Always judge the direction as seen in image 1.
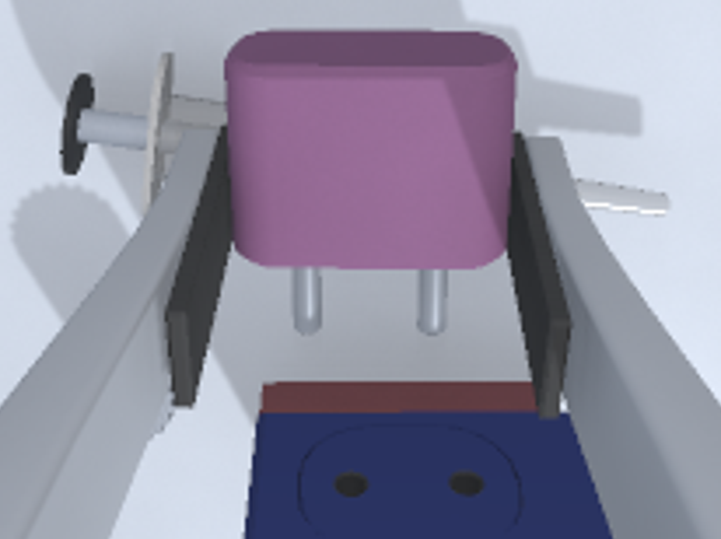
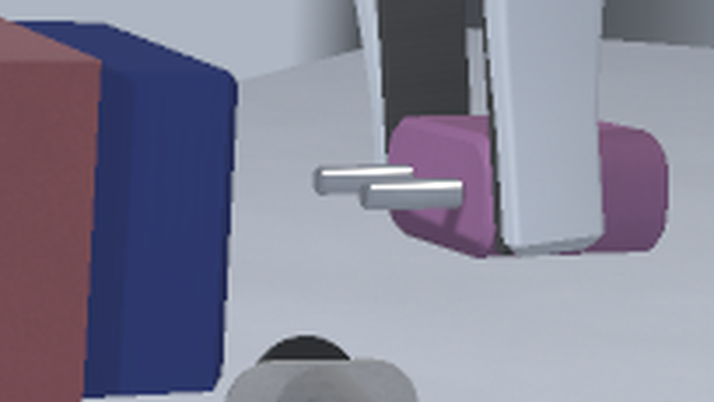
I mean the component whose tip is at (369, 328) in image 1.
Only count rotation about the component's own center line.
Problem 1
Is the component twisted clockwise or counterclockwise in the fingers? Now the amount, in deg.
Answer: 0.0 deg
